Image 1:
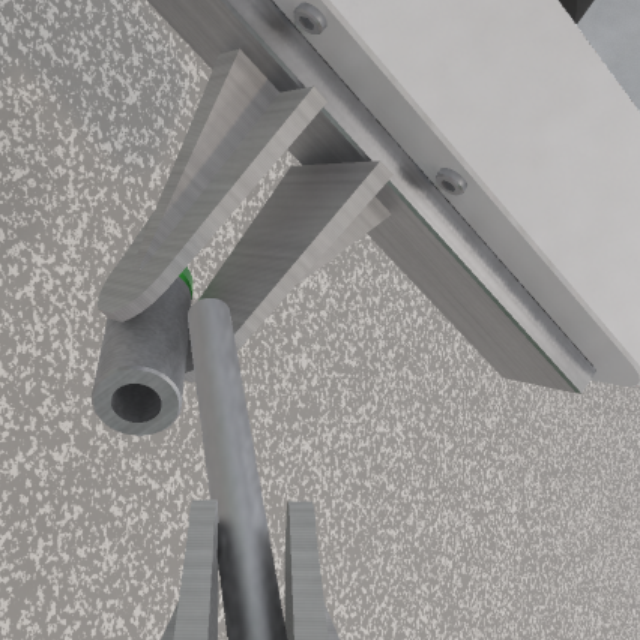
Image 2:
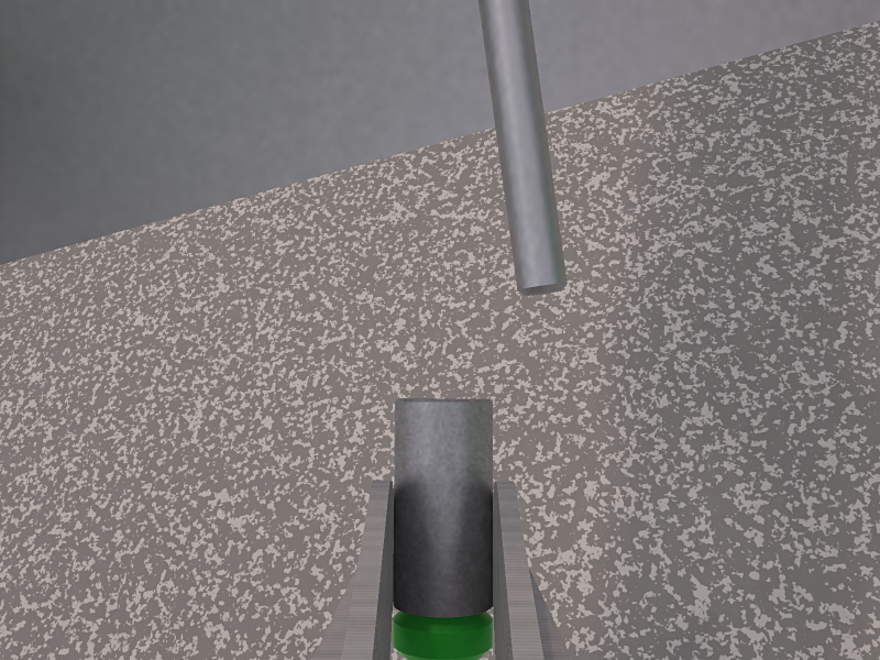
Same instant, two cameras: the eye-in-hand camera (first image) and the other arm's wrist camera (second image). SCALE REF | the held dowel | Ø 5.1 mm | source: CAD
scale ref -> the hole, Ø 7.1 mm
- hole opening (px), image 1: (136, 403)
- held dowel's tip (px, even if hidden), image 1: (208, 312)
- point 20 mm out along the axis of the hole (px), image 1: (120, 506)
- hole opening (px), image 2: (443, 398)
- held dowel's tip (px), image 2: (543, 293)
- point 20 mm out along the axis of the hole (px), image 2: (444, 246)
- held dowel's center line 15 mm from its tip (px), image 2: (523, 147)
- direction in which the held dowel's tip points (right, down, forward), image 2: [0.13, 0.99, -0.03]
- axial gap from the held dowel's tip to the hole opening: 10.8 mm
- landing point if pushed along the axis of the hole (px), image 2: (543, 399)
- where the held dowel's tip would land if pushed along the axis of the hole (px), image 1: (211, 264)
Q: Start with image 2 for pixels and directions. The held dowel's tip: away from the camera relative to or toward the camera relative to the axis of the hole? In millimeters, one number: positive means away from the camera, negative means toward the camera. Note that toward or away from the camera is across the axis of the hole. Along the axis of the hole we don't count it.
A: -22.8
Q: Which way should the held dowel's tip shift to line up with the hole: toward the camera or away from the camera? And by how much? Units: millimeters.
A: away, 22.8 mm
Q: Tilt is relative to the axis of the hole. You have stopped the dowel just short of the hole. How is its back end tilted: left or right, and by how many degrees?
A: Left, 8°
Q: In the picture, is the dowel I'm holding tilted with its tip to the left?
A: No
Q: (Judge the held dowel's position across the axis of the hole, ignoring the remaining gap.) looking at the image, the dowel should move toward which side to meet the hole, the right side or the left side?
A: the left side
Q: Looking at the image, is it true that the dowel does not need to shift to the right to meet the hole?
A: Yes
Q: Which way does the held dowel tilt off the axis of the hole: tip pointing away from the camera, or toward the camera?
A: away
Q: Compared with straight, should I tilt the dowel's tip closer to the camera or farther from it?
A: Closer to the camera.
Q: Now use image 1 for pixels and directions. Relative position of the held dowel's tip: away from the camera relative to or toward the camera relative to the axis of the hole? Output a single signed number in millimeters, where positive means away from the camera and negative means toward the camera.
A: -24.2
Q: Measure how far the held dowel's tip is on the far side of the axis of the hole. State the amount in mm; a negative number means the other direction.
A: -24.2
